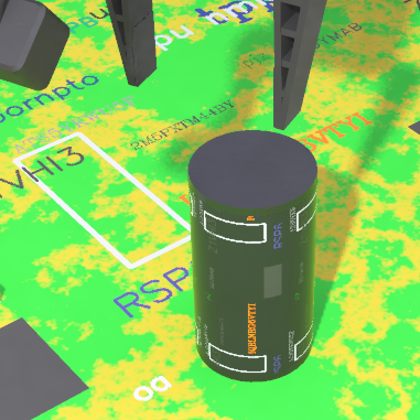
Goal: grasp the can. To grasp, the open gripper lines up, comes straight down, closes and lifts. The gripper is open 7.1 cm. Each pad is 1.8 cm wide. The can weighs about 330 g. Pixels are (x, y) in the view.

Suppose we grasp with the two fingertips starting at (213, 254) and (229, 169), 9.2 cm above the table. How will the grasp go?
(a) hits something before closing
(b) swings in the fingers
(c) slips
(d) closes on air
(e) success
e
